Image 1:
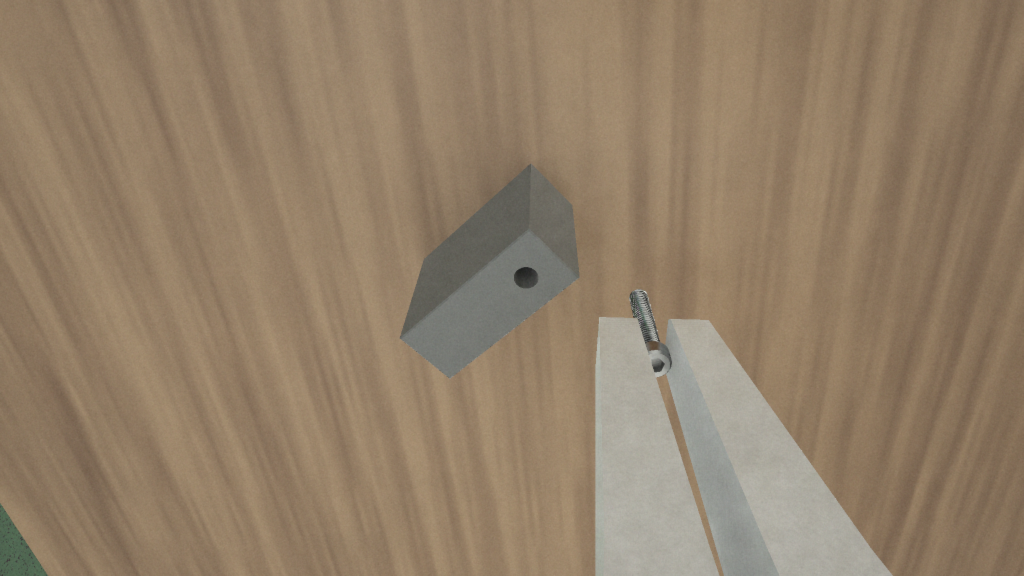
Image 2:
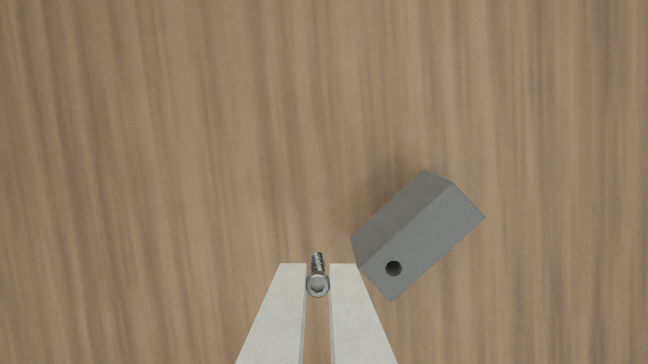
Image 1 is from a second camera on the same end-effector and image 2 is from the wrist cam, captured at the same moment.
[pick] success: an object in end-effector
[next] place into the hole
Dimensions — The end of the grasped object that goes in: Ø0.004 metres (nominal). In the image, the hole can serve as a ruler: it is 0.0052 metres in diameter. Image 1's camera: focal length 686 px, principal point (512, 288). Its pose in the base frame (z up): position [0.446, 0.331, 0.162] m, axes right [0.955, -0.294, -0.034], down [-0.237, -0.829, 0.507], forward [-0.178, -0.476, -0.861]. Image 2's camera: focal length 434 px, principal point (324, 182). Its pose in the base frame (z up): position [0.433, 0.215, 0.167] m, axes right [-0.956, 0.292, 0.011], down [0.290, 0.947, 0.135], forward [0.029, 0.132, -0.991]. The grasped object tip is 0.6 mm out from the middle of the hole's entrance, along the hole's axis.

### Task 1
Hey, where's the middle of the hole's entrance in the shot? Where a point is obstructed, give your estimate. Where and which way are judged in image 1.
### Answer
(526, 277)
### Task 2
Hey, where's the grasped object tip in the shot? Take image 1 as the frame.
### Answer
(638, 296)
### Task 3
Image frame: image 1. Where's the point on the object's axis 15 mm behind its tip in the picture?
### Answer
(648, 337)
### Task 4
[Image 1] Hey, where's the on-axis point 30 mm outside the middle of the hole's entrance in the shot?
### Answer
(523, 365)
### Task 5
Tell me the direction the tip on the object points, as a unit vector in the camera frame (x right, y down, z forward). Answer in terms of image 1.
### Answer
[0.03, -0.51, 0.86]
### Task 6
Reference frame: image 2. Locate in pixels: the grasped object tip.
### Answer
(317, 257)
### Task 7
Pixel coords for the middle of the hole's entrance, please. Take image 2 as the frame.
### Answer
(393, 268)
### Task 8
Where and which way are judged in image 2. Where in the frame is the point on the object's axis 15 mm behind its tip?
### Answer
(317, 274)
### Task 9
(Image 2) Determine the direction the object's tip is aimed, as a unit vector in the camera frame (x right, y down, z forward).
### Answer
[-0.01, -0.14, 0.99]
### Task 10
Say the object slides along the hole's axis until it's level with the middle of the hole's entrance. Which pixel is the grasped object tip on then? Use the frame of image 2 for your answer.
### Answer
(317, 257)
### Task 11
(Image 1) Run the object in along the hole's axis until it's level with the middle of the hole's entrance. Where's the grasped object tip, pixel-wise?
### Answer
(638, 295)
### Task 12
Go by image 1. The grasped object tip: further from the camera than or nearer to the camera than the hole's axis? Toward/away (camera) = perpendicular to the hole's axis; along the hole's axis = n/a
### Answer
Further
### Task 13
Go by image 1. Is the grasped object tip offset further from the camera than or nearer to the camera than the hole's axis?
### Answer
Further
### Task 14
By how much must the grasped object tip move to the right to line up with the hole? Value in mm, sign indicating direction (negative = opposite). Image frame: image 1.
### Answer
-22.7
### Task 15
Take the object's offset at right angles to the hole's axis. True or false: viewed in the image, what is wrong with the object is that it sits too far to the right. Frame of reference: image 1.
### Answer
True
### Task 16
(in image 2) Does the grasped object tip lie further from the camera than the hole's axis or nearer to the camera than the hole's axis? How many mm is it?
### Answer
9.6 mm nearer
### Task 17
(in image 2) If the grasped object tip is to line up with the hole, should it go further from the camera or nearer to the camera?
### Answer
Further
